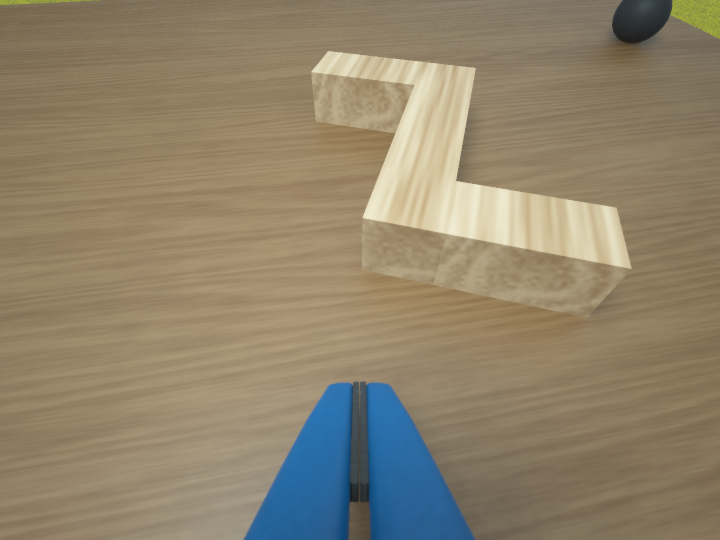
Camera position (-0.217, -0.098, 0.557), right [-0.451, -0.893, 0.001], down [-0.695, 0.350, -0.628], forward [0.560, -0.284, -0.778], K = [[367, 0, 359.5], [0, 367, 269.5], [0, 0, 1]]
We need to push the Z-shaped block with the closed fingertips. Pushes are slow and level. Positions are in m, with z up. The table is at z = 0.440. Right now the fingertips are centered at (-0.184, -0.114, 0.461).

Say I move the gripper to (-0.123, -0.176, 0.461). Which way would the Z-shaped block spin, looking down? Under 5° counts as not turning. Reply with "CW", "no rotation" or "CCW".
no rotation
